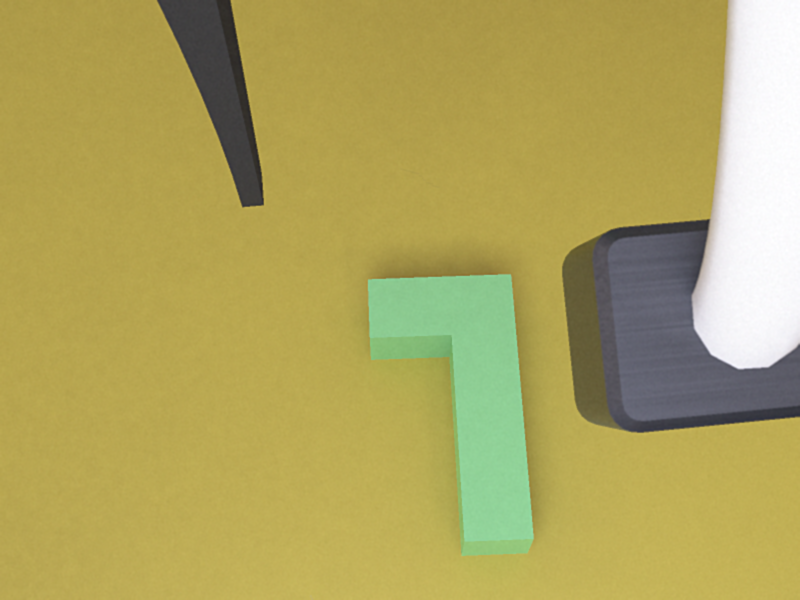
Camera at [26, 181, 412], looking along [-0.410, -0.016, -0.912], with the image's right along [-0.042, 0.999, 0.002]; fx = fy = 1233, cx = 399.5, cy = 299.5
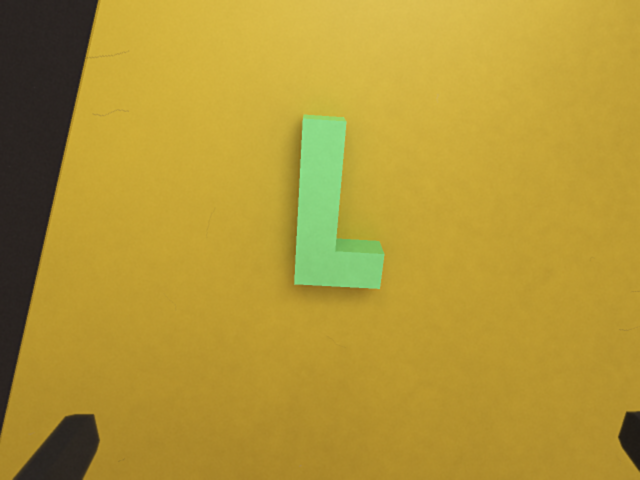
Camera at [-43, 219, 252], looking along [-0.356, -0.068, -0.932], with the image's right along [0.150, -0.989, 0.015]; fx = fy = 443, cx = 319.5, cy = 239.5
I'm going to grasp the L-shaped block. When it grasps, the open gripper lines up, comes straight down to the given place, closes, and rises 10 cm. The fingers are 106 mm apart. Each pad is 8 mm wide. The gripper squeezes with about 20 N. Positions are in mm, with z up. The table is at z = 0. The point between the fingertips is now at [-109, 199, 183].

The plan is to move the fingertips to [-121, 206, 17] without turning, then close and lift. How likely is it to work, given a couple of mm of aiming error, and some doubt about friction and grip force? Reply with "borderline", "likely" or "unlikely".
likely
